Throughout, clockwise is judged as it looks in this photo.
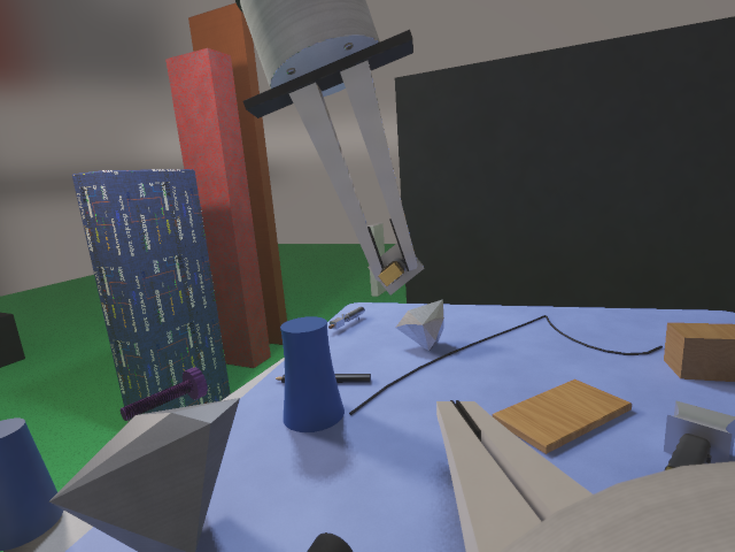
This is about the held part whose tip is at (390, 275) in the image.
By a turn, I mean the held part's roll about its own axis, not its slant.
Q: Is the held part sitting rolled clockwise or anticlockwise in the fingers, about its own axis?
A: Anticlockwise
